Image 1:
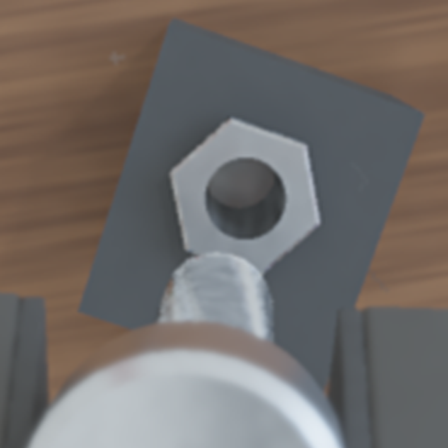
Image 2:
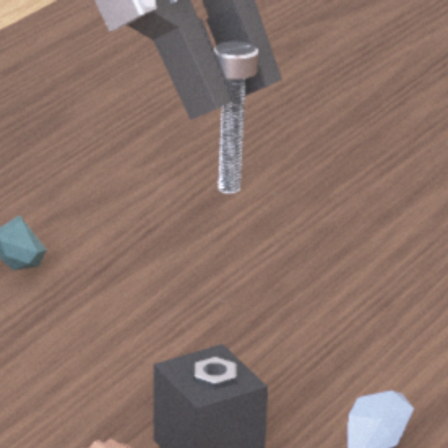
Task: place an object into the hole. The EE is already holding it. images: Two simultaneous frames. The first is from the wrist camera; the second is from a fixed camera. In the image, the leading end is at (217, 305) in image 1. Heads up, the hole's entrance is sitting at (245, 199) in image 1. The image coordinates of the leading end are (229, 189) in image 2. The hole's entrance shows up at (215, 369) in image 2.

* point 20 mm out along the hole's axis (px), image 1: (250, 221)
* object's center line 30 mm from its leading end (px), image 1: (201, 406)
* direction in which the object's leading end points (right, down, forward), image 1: [0.02, -0.31, 0.95]
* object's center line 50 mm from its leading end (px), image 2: (235, 51)
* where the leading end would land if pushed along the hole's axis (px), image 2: (224, 365)
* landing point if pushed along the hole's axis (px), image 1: (210, 190)

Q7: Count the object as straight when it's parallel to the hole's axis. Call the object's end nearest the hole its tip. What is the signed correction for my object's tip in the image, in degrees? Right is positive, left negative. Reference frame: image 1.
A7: -2°

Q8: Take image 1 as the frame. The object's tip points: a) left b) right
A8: b

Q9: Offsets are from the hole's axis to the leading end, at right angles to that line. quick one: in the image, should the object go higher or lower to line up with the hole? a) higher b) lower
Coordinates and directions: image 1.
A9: b

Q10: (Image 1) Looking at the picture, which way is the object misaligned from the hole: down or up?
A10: Up

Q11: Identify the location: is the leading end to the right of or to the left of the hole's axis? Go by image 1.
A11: left

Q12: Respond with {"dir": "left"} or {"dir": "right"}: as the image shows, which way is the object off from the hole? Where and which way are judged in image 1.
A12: {"dir": "left"}
